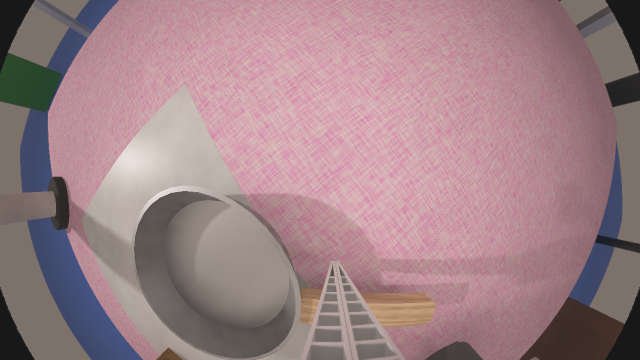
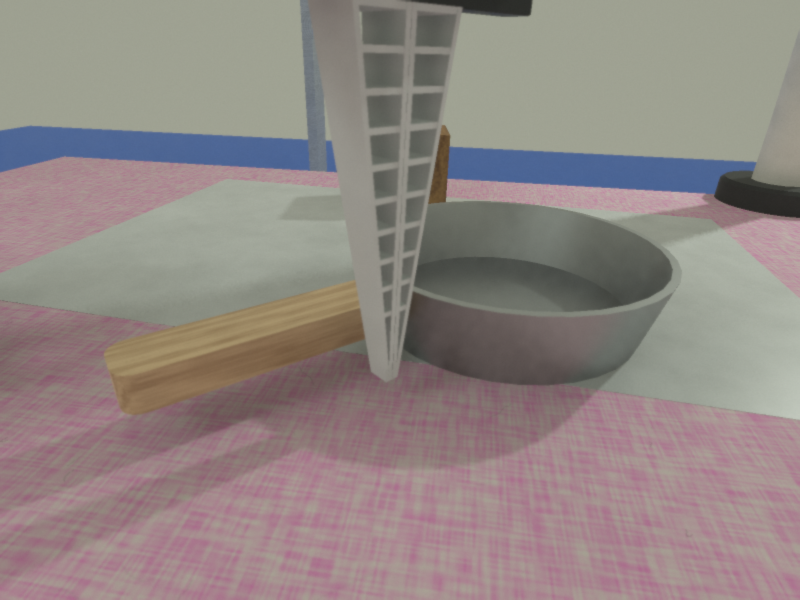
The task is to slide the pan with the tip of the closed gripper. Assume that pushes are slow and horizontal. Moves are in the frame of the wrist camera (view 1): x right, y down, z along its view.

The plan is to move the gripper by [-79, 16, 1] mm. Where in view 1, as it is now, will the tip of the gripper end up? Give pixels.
[229, 279]

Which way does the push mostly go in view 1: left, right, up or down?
left

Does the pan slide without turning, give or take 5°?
Yes.
